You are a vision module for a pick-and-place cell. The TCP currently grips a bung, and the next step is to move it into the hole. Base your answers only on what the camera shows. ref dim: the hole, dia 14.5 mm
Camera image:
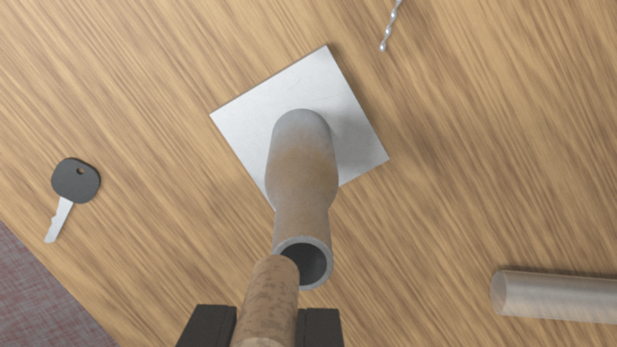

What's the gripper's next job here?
Tilt the bung's back end 3° right, pivoting on its tip. Shift the bung 7 mm right and 2 mm to the far side. Then push it straight in.
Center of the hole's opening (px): (302, 264)
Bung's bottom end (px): (275, 275)
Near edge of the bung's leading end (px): (276, 254)
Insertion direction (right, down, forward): [-0.01, -0.37, 0.93]
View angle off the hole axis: 31°
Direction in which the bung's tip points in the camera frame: [0.03, -0.33, 0.94]
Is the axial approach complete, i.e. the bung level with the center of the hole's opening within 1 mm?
No
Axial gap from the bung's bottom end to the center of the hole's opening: 9 mm
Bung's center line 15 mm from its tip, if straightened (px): (273, 309)
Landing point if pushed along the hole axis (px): (277, 258)
